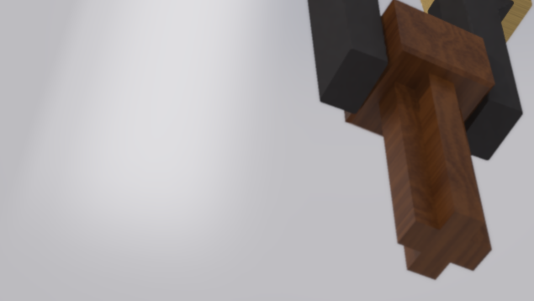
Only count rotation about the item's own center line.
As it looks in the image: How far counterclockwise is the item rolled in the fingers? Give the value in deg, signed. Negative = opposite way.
-3
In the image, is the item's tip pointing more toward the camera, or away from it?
Toward
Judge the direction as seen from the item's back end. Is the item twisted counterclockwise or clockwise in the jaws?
Counterclockwise
